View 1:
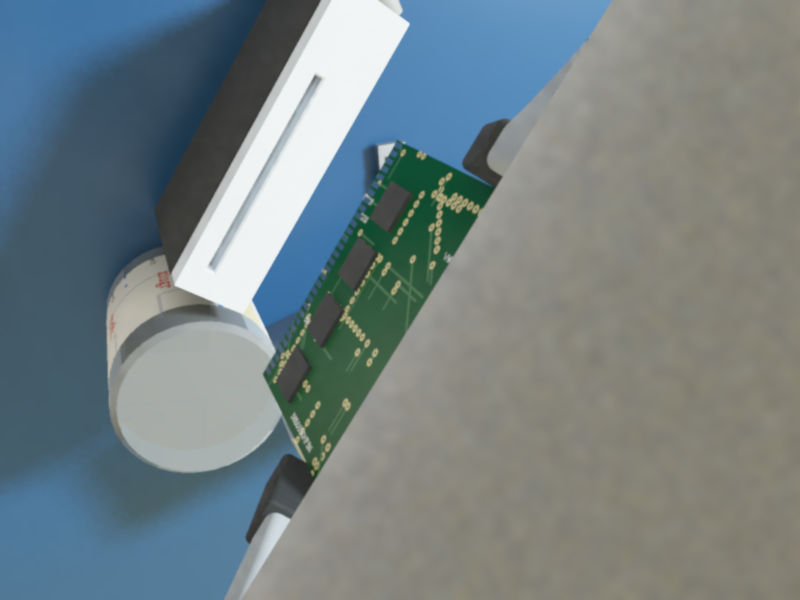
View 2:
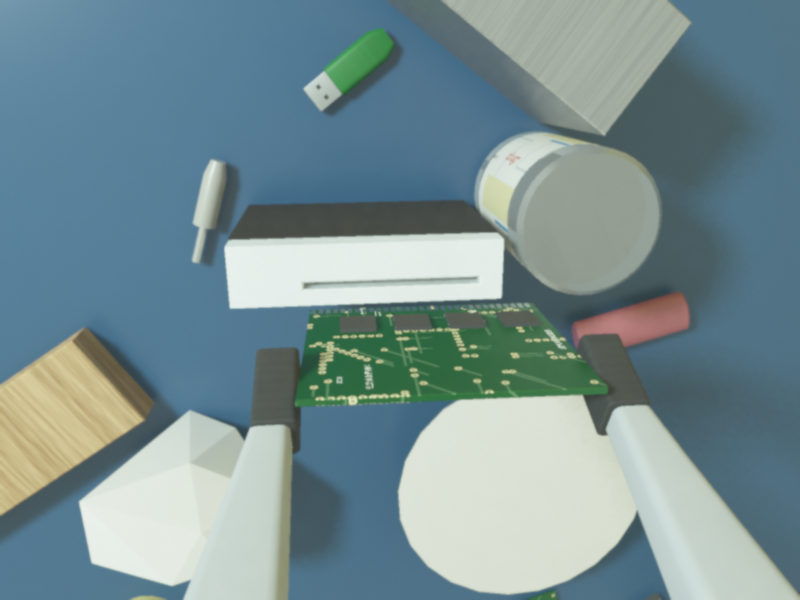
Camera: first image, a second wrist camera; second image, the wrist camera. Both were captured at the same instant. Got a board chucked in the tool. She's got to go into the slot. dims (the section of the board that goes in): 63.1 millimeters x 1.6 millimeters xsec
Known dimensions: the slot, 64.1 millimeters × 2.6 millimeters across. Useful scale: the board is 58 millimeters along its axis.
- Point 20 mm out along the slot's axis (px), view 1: (278, 194)
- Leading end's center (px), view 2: (422, 308)
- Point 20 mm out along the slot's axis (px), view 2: (398, 301)
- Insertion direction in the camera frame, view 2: [-0.10, -0.31, 0.94]
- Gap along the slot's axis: 52.4 mm
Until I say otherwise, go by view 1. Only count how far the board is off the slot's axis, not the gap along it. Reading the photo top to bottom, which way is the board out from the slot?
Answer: Toward the bottom
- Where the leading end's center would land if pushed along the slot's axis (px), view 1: (281, 200)
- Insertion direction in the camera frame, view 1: [-0.35, -0.38, 0.85]
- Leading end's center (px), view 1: (330, 261)
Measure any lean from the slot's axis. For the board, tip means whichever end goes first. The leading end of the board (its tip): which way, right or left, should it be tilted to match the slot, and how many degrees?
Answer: Right, 1.9°
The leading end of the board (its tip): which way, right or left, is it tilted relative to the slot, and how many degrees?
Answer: Left, 1.9°
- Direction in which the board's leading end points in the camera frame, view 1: [-0.39, -0.37, 0.85]
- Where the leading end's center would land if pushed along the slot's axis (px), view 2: (403, 260)
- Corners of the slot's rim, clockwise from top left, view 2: (303, 283), (479, 277), (479, 283), (303, 290)
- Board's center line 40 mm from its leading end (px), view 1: (396, 331)
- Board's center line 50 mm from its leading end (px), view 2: (448, 380)
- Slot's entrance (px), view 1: (263, 176)
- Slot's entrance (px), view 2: (392, 283)
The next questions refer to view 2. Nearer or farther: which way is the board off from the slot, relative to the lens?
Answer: Nearer
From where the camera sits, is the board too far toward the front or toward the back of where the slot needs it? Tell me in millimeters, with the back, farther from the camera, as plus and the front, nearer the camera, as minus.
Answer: -6.7 mm
